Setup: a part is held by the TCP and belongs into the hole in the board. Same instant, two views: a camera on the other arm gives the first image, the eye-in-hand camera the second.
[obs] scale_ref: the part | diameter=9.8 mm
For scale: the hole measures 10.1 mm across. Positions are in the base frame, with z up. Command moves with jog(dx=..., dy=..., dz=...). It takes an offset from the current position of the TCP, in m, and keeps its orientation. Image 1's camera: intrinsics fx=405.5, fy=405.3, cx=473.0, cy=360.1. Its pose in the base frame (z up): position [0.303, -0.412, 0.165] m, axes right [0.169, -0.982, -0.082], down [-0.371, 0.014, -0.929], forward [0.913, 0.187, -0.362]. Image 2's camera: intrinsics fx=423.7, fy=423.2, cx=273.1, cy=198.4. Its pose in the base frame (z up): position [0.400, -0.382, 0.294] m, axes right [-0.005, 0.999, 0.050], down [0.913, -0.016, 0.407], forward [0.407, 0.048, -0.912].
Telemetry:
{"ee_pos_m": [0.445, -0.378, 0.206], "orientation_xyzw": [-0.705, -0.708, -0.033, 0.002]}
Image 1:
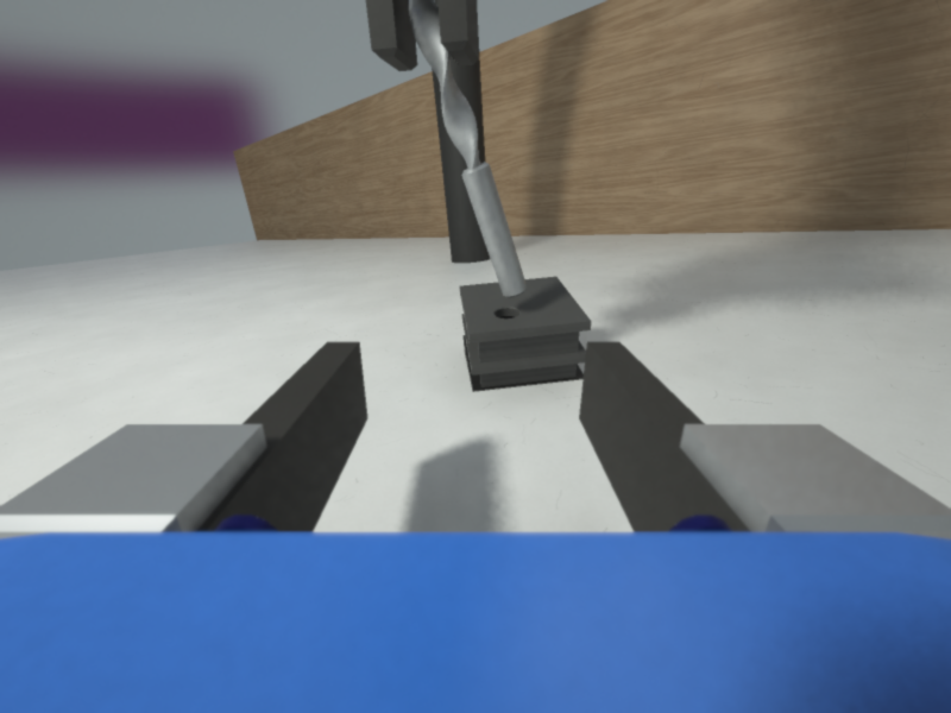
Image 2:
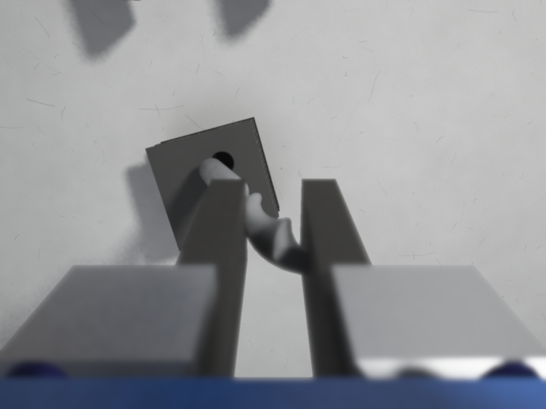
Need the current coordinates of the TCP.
[0.445, -0.378, 0.206]
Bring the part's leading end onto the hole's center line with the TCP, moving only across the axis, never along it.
jog(dx=-0.001, dy=0.003, dz=0.000)
